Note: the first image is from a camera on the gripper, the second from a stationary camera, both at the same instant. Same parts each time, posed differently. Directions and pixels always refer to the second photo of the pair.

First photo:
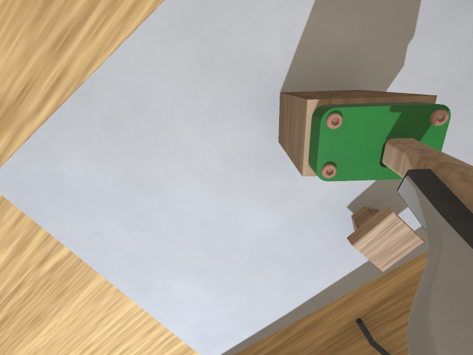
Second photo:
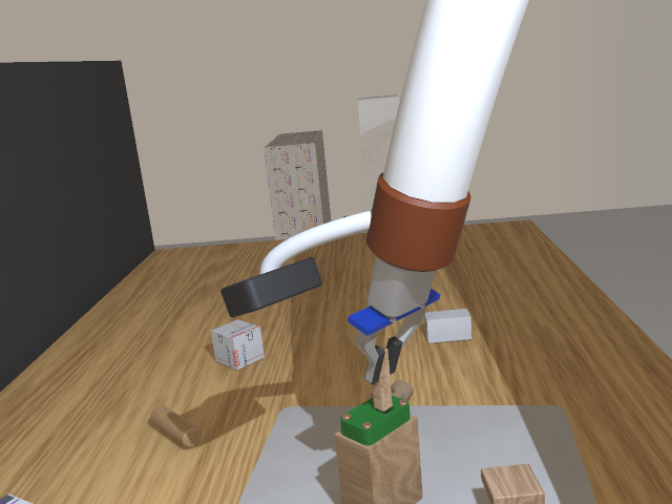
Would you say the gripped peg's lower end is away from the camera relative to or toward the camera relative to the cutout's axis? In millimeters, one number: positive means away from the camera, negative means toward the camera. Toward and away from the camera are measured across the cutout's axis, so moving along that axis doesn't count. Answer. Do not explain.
+1.2
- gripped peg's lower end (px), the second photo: [383, 406]
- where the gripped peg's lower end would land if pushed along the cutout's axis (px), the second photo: [383, 408]
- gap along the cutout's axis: 1.3 mm

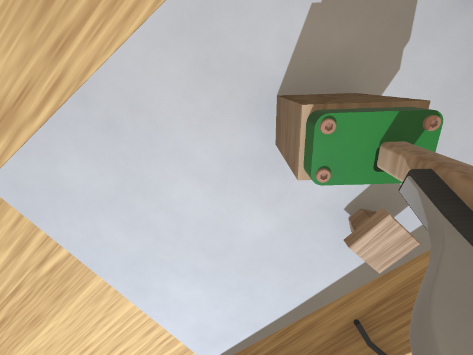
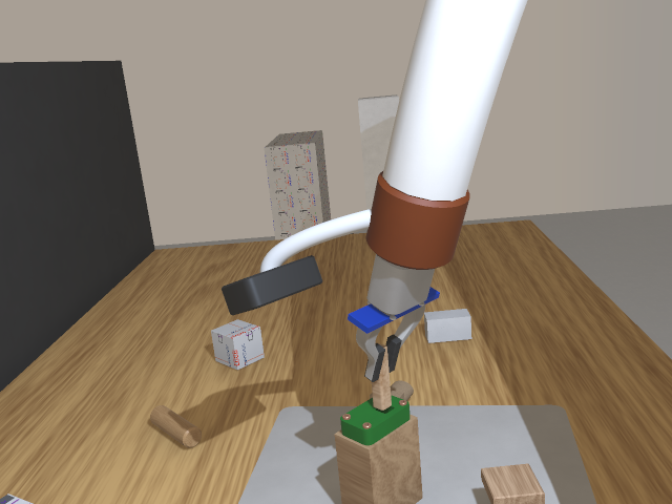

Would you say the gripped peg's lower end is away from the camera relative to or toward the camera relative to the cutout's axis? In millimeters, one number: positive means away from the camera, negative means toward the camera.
+1.6
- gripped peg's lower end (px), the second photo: [382, 406]
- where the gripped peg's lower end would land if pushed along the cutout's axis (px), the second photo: [382, 407]
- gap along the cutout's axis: 1.6 mm

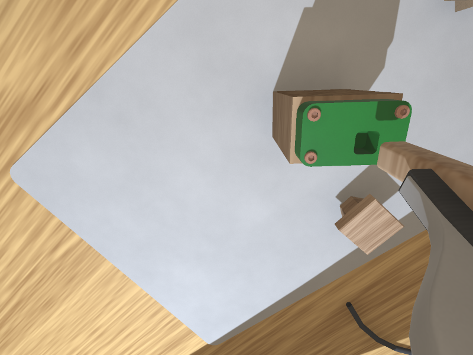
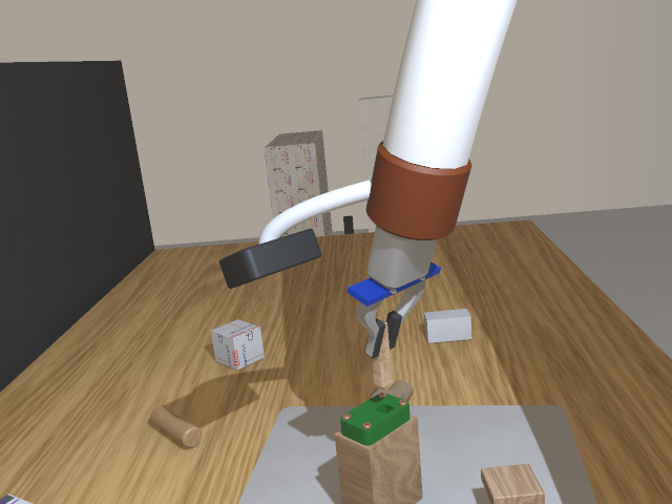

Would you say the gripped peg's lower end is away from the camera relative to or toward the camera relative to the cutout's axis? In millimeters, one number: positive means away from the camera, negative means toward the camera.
0.0
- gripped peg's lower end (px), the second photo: [382, 383]
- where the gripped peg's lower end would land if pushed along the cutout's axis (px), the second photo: [384, 408]
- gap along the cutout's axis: 22.9 mm

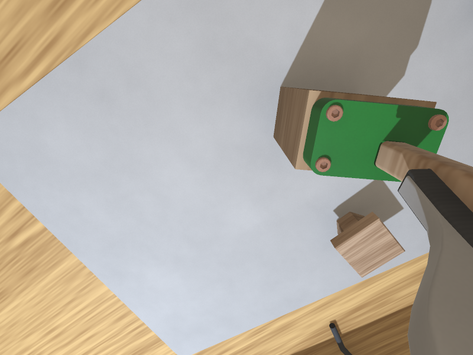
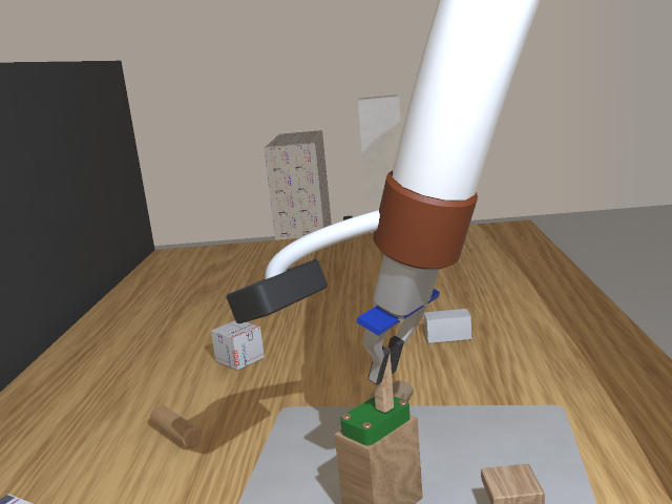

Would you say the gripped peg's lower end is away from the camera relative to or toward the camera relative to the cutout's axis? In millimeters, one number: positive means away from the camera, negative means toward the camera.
-0.1
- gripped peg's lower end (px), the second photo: [384, 408]
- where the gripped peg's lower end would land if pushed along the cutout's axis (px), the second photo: [384, 408]
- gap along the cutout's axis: 0.2 mm

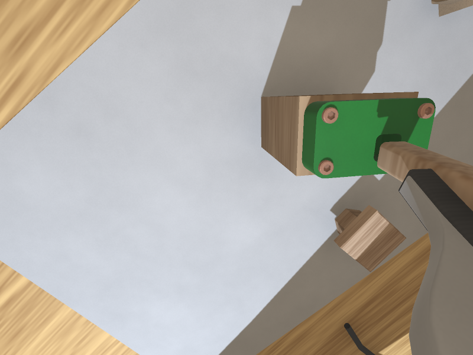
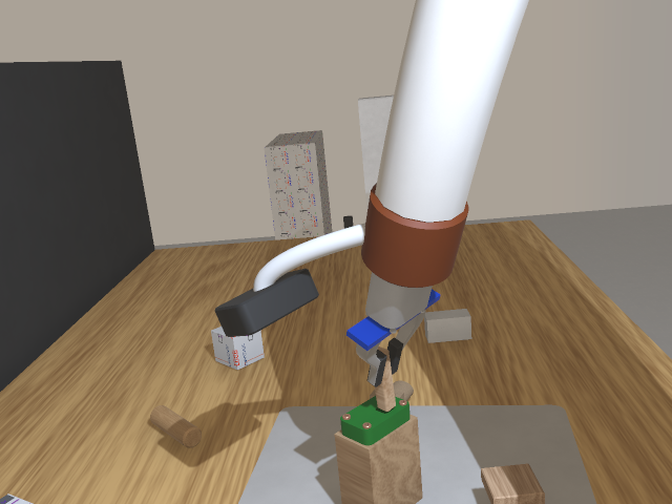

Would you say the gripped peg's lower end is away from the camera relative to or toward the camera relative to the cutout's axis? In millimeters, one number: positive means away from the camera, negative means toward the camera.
-1.8
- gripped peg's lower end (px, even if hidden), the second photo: [386, 406]
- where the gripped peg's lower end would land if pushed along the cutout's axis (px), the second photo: [387, 409]
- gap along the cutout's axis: 3.0 mm

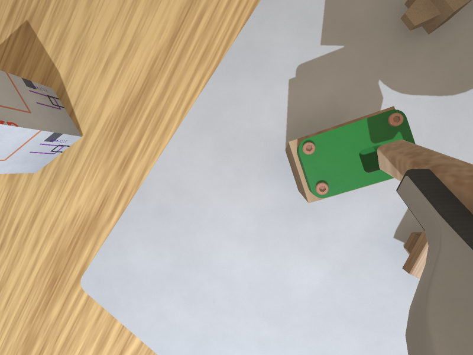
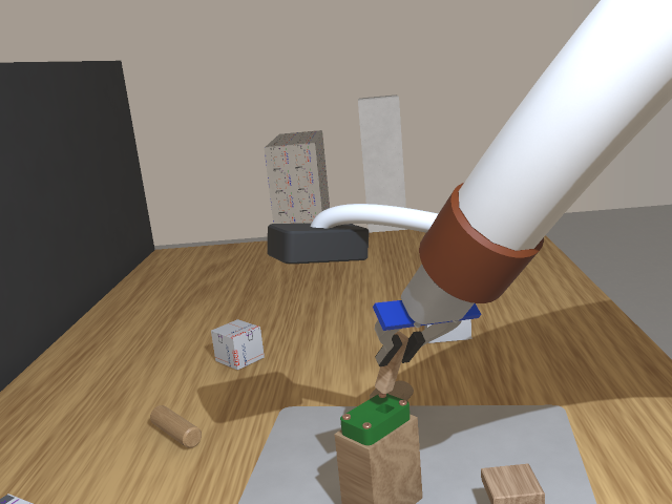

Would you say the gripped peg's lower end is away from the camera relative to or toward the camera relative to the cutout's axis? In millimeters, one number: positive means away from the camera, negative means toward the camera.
+1.5
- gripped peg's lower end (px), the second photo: [383, 388]
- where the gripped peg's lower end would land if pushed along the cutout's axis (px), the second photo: [385, 407]
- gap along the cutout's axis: 18.0 mm
